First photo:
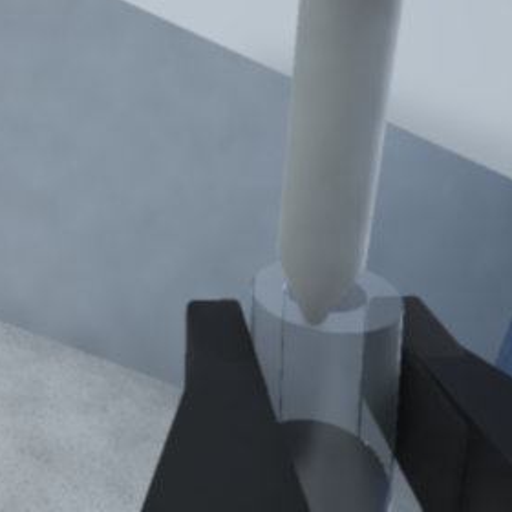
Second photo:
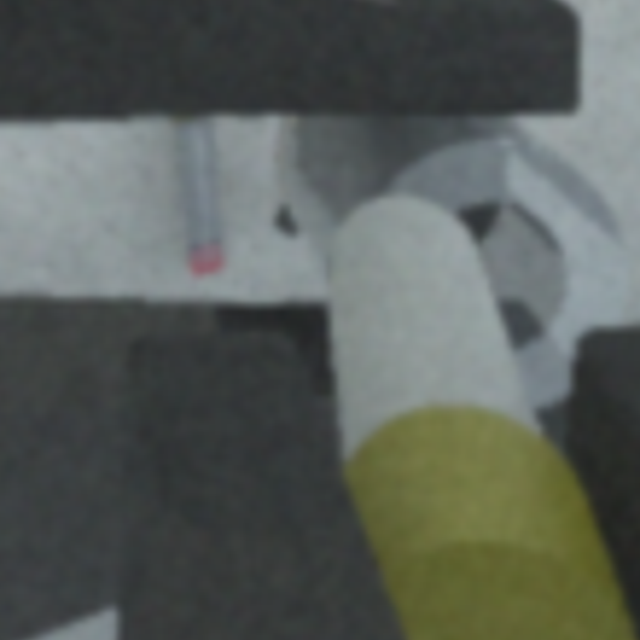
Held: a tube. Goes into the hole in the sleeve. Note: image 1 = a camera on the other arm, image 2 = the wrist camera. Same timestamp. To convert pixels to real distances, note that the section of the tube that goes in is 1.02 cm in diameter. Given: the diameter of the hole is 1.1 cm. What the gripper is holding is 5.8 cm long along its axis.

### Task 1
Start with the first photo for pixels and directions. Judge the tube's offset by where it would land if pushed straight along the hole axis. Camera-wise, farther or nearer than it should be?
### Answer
Nearer
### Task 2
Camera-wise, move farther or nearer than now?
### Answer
Farther
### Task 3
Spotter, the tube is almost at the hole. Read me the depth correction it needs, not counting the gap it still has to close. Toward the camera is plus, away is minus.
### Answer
-8.1 mm
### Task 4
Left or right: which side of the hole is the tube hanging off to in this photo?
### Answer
left
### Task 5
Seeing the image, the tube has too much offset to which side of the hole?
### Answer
The left
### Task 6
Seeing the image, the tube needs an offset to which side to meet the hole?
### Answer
The right
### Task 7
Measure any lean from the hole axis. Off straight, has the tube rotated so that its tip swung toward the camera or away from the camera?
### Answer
Away from the camera
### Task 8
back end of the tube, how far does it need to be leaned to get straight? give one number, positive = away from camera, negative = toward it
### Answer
+10°
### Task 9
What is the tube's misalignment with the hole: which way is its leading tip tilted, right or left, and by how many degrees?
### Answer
Left, 4 degrees
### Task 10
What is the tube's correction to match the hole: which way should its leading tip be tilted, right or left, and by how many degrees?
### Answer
Right, 4 degrees
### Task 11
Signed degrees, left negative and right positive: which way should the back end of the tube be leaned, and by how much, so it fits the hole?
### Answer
-4°
